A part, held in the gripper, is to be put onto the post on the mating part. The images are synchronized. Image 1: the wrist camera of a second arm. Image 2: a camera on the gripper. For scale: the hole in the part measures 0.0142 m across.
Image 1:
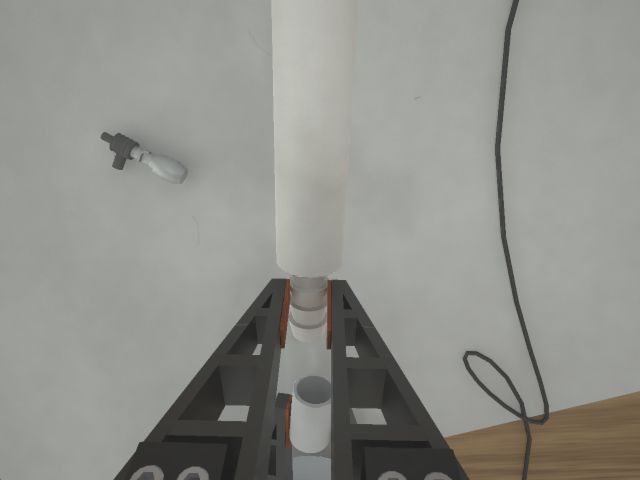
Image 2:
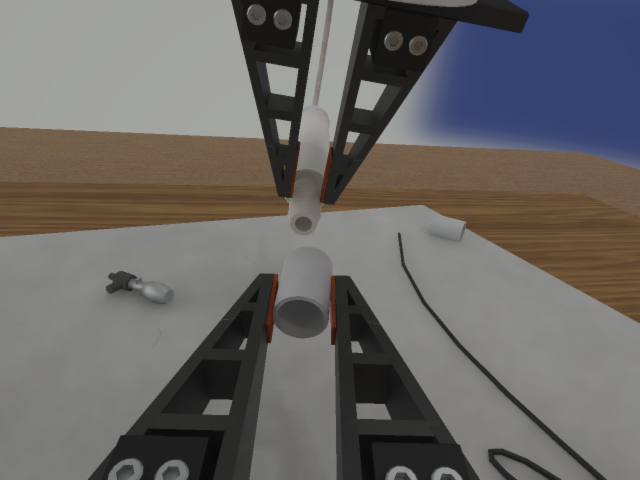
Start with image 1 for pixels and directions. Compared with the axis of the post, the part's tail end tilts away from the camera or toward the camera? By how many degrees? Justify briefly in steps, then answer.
Leading end at (314, 389)
20 mm back along its center line: (310, 424)
If it were straight, that would be at (313, 425)
The difference has a component of 0.4 px away from the camera
At about 2.05 px/mm, that's 0.4 / 2.05 = 0.2 mm
Its tail end leans asin(0.2 / 20) = 1° that way, so its leading end points toward the camera
=> Away, 1°
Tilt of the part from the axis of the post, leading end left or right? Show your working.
Leading end at (314, 389)
20 mm back along its center line: (310, 424)
If it were straight, that would be at (313, 425)
The difference has a component of 2.8 px left
At about 2.45 px/mm, that's 2.8 / 2.45 = 1.1 mm
Its tail end leans asin(1.1 / 20) = 3° that way, so its leading end points right
=> Right
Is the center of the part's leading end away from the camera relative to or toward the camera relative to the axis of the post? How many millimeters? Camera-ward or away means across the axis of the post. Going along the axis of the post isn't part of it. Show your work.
Image 1: leading end at (314, 389), post at (308, 332)
Image 2: leading end at (308, 266), post at (303, 224)
Let g be the gap along the axis, d the offset away from image 1's camera, and s the offset to the right in image 1
s ≈ 3.1 mm
In image 1 it looks 21.4 mm out along the axis: 0.78 g - 0.63 d + 0.01 s = 21.4
In image 2 it looks 14.5 mm out along the axis: 0.52 g + 0.85 d + 0.07 s = 14.5
Solving: g = 27.4 mm, d = 0.0 mm
=> 0.0 mm
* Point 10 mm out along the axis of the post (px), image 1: (307, 354)
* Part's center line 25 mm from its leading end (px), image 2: (300, 315)
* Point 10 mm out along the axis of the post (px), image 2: (302, 237)
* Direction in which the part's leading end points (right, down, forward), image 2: [0.07, -0.54, 0.84]
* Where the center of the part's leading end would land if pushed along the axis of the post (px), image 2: (311, 225)
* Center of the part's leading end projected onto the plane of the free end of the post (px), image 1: (316, 332)
